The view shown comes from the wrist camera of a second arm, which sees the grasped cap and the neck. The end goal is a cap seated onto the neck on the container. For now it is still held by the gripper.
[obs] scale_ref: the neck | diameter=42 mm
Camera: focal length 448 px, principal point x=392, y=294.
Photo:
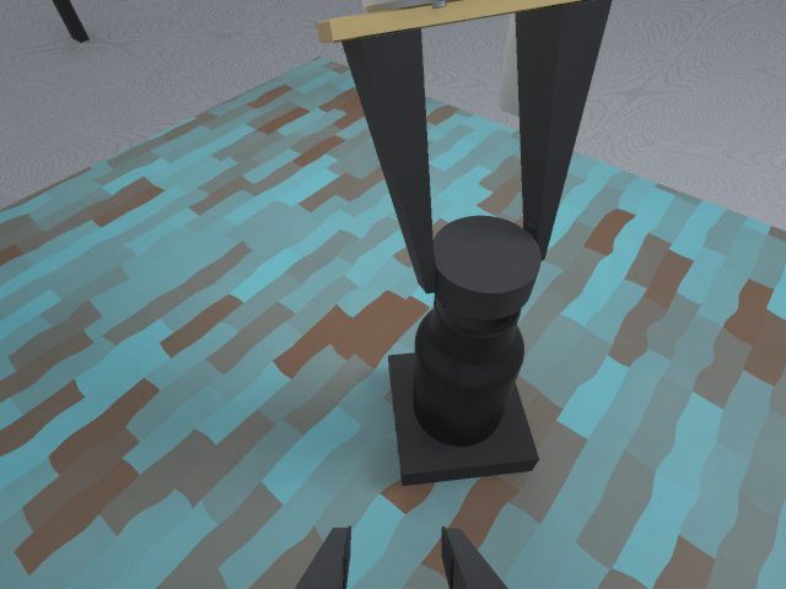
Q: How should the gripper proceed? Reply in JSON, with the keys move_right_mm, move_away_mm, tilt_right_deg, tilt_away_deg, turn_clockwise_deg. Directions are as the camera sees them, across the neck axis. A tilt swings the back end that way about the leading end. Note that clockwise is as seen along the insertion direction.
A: {"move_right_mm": 0.6, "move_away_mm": -0.2, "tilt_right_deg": 0, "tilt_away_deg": 0, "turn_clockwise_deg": 0}
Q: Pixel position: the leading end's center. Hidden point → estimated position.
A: x=480, y=279
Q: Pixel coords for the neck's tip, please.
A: x=477, y=301
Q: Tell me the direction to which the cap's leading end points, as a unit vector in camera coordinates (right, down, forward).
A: [0.02, 0.63, 0.77]
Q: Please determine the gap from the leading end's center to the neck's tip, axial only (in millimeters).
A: 15.5
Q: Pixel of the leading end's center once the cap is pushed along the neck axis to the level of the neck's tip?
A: x=476, y=300
